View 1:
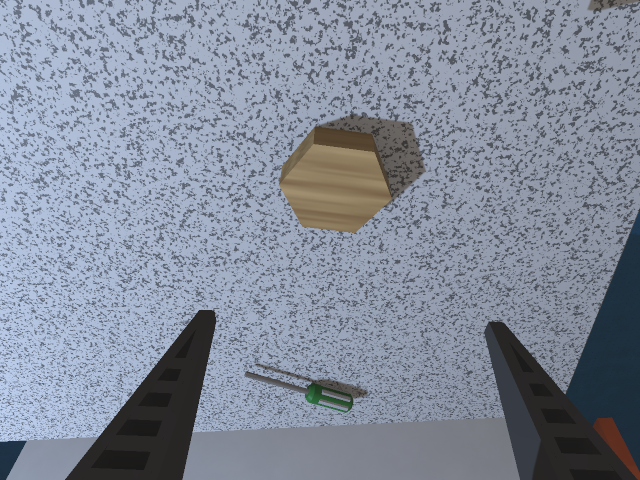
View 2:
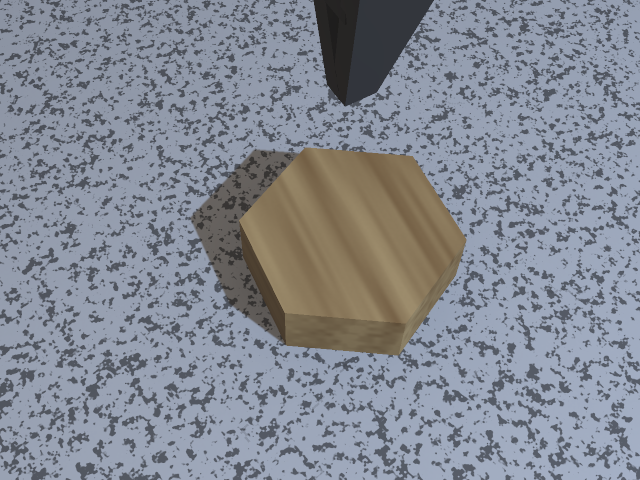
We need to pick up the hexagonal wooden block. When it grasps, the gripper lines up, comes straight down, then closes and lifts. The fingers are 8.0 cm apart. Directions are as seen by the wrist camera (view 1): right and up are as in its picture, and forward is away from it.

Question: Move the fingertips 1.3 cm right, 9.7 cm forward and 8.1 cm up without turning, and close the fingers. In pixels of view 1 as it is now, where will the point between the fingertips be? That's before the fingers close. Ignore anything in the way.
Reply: [362, 129]

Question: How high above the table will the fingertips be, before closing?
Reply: 0.6 cm

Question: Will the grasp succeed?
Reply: No

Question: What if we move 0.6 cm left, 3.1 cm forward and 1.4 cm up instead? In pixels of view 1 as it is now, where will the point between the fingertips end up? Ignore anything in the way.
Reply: [328, 267]

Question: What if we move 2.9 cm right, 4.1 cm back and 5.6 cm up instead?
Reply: [511, 78]

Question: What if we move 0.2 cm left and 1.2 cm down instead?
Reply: [342, 363]

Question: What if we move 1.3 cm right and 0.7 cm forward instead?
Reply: [390, 317]

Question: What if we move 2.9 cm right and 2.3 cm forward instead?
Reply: [428, 308]

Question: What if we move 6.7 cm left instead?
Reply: [124, 321]

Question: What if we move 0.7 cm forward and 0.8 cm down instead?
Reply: [349, 341]

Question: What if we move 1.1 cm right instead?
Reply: [389, 321]
